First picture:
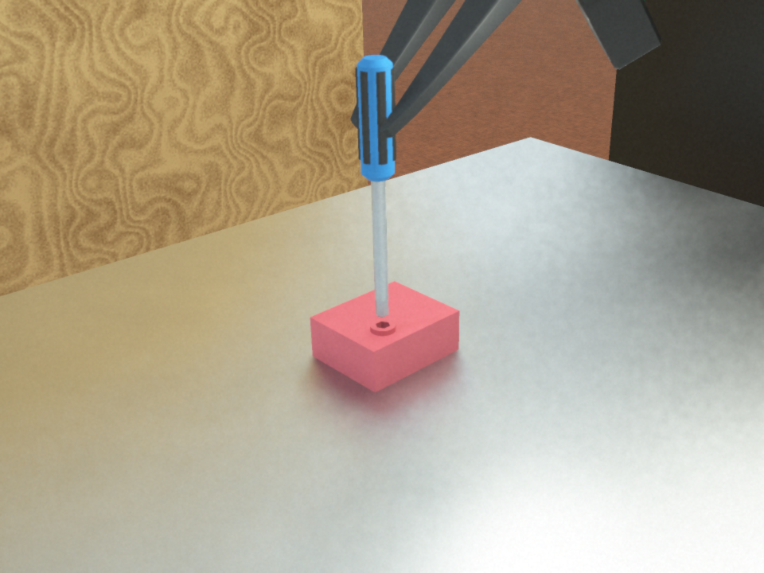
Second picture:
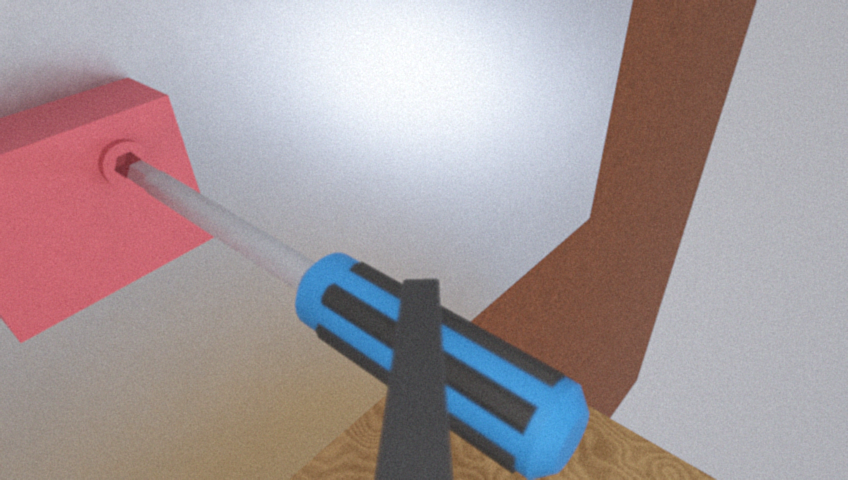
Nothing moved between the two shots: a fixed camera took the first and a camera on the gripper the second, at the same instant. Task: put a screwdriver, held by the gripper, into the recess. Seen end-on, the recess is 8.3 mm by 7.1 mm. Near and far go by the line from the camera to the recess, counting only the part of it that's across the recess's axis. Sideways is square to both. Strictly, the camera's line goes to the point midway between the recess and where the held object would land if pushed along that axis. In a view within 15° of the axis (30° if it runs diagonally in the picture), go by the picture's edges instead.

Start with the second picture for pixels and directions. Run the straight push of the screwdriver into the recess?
Yes. It's lined up and straight, so push it straight in.
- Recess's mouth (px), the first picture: [382, 324]
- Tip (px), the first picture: [382, 314]
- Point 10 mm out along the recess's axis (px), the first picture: [382, 308]
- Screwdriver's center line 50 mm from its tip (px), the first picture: [379, 229]
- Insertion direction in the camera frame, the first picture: [0.02, 0.89, 0.45]
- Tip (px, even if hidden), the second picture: [138, 172]
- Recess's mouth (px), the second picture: [128, 164]
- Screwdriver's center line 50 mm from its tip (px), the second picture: [241, 235]
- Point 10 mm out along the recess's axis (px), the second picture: [144, 175]
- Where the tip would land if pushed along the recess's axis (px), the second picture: [128, 165]
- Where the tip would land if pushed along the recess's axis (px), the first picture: [382, 324]
